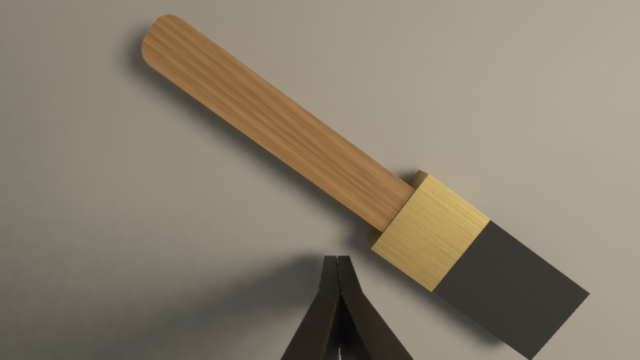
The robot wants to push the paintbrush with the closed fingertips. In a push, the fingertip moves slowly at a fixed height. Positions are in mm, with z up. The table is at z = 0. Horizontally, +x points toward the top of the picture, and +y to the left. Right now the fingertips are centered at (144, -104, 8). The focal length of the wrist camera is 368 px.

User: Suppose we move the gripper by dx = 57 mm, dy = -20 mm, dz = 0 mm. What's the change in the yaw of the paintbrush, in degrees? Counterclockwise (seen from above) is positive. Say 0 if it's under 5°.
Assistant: -24
